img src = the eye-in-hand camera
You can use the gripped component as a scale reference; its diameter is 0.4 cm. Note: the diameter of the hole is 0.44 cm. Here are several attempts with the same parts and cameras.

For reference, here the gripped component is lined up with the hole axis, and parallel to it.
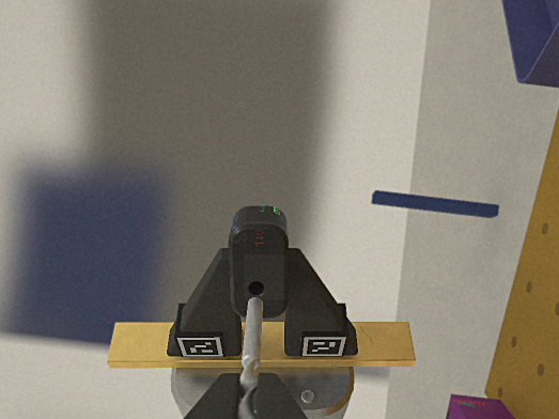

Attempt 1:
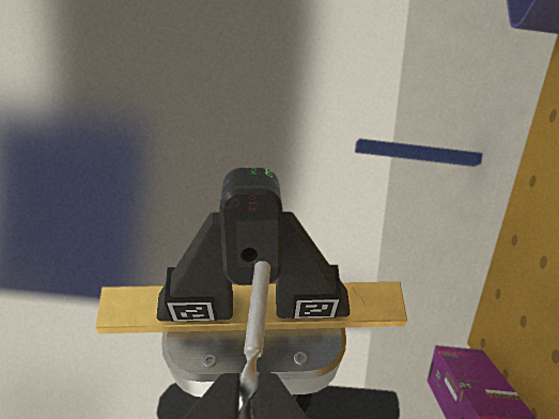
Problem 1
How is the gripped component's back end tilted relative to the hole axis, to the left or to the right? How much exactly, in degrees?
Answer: left, 5°
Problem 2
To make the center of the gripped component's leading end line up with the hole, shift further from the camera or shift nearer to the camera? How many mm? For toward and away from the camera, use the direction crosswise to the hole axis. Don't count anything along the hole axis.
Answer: further, 3 mm
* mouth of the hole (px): (249, 255)
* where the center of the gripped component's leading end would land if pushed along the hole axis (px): (262, 247)
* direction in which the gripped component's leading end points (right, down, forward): [0.03, -0.69, 0.72]
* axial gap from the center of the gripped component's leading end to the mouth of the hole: 10 mm

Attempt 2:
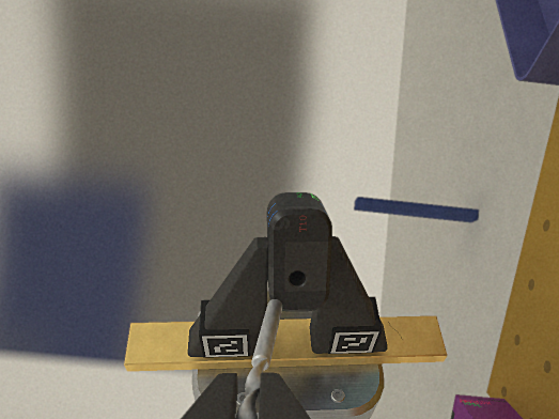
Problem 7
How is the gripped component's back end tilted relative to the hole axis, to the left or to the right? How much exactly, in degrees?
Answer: left, 9°
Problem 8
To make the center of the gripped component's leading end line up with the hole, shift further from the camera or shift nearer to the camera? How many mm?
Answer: nearer, 6 mm
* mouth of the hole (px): (297, 279)
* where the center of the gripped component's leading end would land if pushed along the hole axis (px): (275, 302)
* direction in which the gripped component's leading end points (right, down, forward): [0.09, -0.40, 0.91]
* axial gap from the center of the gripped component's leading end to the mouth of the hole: 2 mm

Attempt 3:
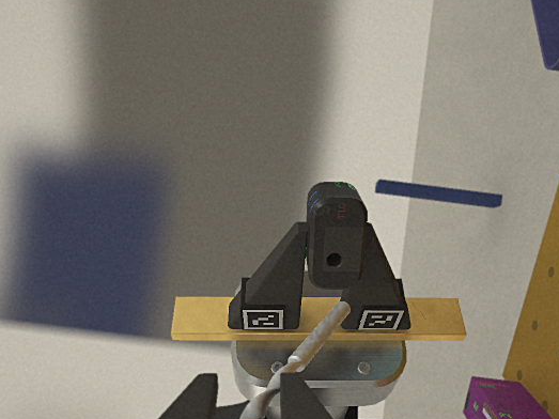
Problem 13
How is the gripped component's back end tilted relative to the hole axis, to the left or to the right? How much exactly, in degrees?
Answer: left, 28°
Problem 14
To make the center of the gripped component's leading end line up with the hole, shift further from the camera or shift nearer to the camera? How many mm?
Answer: nearer, 3 mm
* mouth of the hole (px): (334, 260)
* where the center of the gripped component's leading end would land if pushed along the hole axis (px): (334, 270)
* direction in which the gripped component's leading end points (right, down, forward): [0.46, -0.39, 0.80]
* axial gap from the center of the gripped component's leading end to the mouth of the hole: 22 mm

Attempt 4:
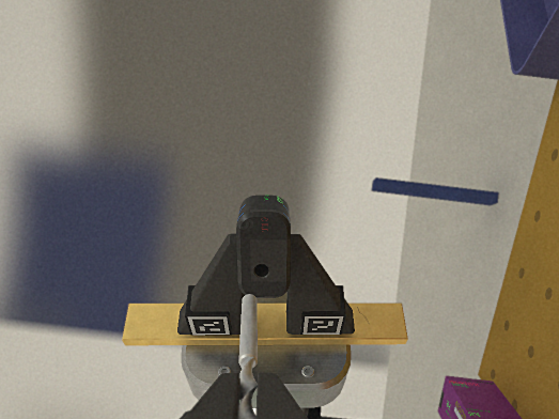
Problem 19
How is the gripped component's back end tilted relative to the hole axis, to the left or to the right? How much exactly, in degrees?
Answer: right, 2°
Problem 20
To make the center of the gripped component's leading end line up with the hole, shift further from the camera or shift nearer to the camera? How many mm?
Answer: further, 3 mm
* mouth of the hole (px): (261, 271)
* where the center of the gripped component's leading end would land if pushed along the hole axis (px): (253, 263)
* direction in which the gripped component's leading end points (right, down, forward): [-0.06, -0.44, 0.90]
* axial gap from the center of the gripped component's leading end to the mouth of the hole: 24 mm

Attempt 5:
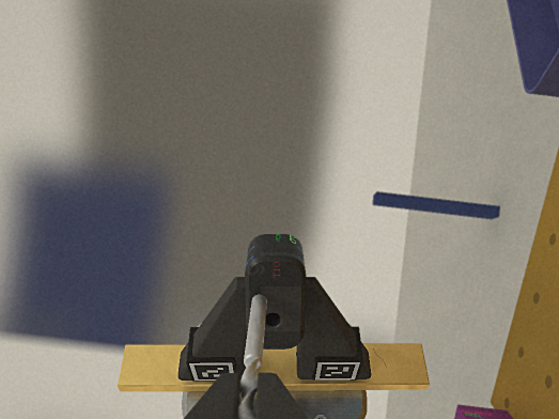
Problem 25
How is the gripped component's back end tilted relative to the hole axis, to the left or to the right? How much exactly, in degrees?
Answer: left, 1°
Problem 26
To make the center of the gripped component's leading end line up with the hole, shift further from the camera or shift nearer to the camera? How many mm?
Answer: further, 8 mm
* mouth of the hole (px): (273, 320)
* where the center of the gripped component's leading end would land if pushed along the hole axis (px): (259, 295)
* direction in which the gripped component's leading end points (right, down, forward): [-0.01, -0.43, 0.90]
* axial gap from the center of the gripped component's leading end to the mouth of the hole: 3 mm

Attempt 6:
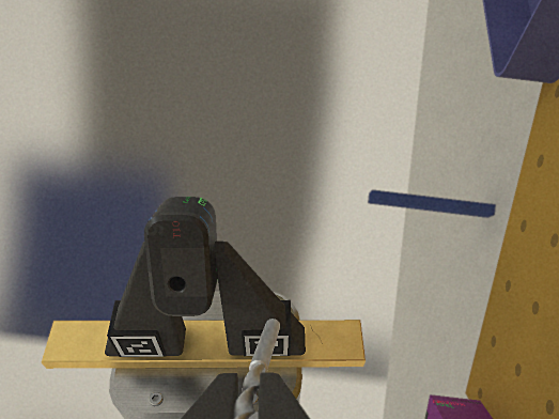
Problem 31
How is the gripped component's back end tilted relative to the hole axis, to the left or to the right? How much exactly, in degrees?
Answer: left, 9°
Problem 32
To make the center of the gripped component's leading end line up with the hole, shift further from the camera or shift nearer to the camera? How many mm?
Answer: nearer, 5 mm
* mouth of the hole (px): (177, 284)
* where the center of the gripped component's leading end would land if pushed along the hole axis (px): (273, 318)
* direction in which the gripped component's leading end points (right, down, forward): [0.08, -0.24, 0.97]
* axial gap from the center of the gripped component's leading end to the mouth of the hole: 3 mm

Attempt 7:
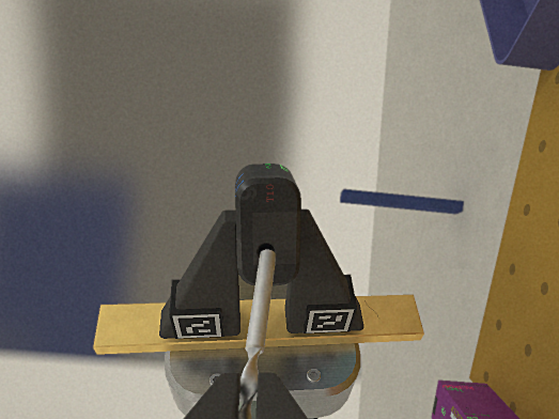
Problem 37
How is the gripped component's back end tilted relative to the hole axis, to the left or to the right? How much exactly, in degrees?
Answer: left, 13°
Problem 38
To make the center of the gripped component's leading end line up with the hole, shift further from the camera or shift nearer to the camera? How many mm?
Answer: further, 1 mm
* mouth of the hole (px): (266, 251)
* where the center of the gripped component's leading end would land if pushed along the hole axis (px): (267, 246)
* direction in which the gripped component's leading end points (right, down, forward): [0.08, -0.77, 0.63]
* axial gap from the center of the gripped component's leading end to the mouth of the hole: 5 mm
